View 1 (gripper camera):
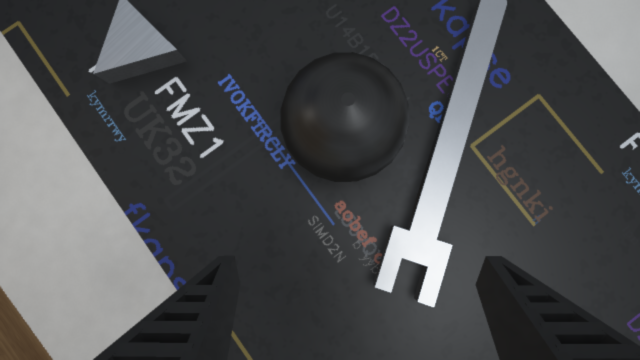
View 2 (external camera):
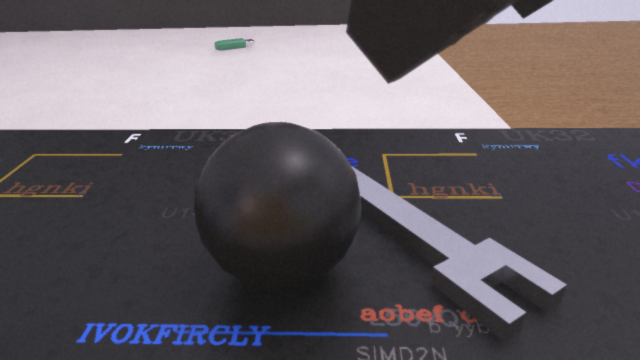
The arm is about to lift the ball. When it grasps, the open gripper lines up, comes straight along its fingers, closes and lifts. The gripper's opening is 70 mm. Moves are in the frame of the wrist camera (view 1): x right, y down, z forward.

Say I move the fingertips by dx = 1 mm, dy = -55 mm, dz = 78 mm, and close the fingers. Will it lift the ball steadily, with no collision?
Yes.
